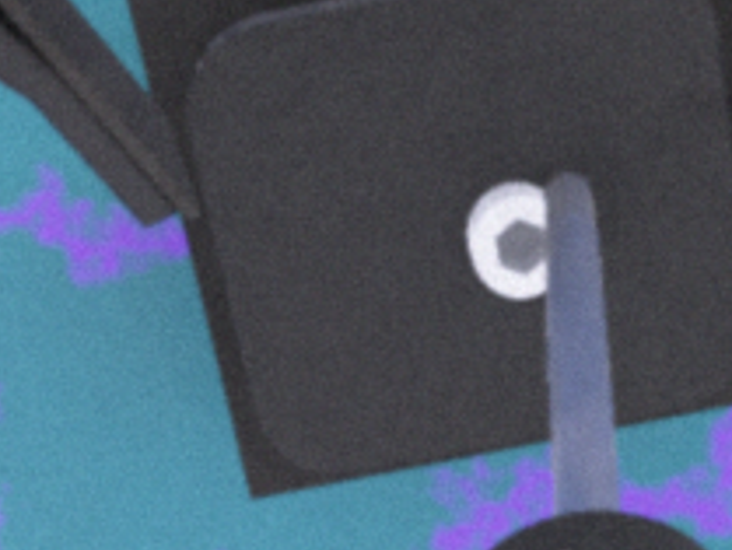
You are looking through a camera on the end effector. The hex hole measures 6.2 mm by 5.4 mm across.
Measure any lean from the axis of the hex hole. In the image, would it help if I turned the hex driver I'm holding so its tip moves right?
No
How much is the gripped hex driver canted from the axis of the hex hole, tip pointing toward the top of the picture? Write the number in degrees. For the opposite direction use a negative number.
15
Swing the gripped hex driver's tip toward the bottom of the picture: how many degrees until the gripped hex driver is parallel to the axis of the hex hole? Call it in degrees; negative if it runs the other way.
15
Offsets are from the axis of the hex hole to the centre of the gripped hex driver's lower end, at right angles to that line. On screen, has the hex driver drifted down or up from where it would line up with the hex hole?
Up
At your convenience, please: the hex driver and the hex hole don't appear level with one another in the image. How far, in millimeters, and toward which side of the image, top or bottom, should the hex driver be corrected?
Toward the bottom, 5.7 mm
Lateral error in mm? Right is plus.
4.6 mm
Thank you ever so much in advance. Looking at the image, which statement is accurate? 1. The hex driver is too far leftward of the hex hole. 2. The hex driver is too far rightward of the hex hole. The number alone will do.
2
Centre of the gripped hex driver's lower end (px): (568, 194)
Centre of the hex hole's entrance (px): (521, 247)
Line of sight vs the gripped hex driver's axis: 25 degrees
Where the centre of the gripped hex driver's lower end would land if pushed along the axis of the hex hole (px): (565, 190)
